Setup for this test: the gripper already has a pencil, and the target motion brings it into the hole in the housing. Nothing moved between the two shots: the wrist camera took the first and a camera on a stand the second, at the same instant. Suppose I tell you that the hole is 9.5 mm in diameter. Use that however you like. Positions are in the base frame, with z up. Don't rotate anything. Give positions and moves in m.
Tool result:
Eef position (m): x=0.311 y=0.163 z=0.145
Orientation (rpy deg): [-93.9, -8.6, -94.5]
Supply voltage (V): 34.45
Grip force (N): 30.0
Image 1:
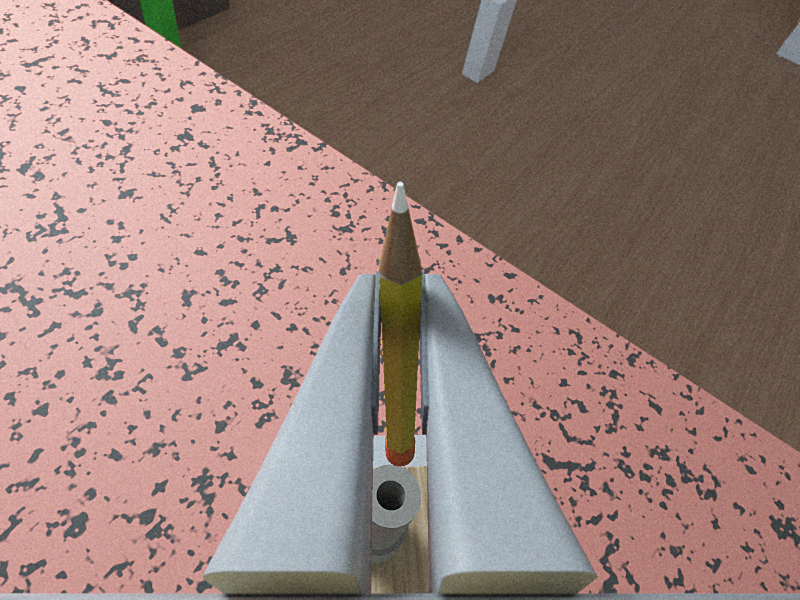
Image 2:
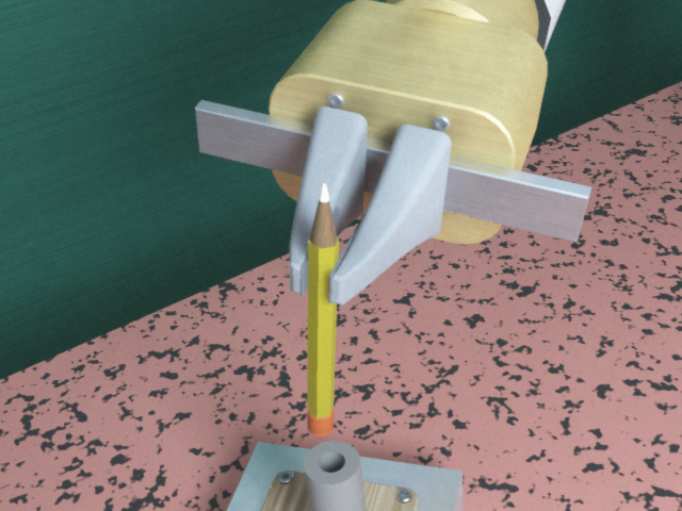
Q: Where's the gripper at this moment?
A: x=0.311 y=0.163 z=0.145
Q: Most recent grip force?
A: 30.0 N
